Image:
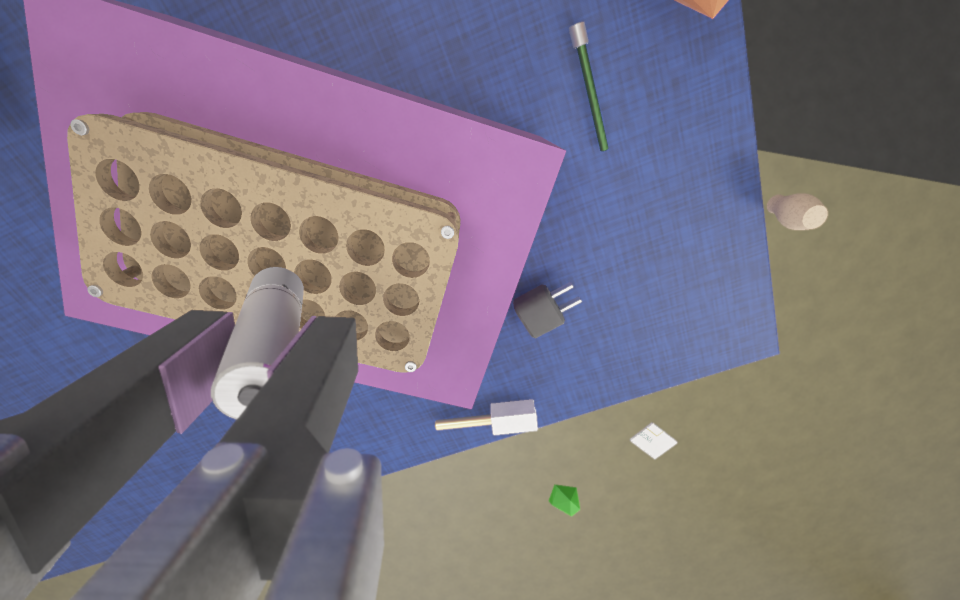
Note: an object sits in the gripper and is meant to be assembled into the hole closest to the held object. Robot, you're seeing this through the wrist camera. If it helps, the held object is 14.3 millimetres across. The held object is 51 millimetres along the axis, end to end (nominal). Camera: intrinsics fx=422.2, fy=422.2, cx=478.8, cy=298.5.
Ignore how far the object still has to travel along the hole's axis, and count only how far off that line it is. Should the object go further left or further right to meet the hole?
left
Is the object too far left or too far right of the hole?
right
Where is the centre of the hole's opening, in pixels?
(318, 235)
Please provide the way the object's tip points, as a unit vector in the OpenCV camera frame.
[-0.30, -0.43, 0.85]
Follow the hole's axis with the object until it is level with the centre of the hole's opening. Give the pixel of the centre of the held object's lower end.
(326, 242)
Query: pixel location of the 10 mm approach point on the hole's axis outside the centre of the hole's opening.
(309, 243)
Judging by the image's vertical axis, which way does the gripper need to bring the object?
Up
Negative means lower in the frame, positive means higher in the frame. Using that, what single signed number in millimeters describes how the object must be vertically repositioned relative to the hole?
+3 mm
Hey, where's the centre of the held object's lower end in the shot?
(277, 288)
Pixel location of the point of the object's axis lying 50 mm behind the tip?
(252, 393)
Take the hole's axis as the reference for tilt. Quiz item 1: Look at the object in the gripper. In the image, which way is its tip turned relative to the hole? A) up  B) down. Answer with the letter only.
A
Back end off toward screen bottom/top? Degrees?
Toward screen bottom, 2°
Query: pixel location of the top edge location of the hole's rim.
(315, 216)
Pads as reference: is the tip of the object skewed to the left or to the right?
left
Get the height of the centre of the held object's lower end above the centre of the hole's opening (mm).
45 mm
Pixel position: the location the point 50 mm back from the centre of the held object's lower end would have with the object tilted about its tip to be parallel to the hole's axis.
(167, 395)
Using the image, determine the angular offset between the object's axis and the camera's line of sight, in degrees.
25°
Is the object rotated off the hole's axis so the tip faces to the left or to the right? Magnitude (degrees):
left, 17°
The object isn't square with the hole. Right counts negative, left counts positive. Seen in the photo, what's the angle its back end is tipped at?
-17°
